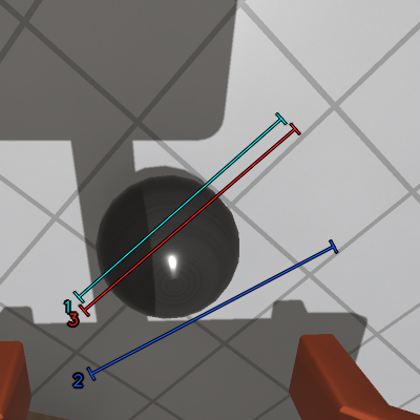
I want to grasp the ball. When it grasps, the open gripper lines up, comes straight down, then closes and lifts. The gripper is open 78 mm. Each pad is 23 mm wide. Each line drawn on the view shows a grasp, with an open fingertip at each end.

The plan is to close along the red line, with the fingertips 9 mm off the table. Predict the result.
It's held firmly, and lifts cleanly.
